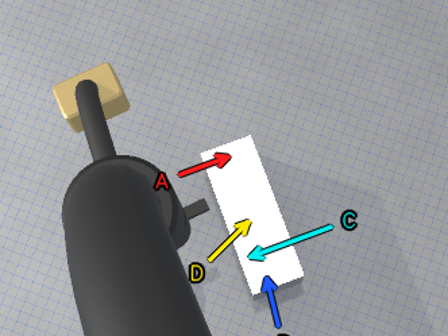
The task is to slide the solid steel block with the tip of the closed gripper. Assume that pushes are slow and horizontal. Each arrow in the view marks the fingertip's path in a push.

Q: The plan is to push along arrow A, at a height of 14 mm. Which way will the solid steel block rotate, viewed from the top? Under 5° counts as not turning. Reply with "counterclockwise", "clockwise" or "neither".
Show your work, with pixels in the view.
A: The push goes from (180, 174) to (228, 157).
In the view, it goes mostly right.
The center of mass is at (252, 219).
The push's line passes above the center of mass.
Pushing right, above the center of mass, turns it clockwise.
Answer: clockwise
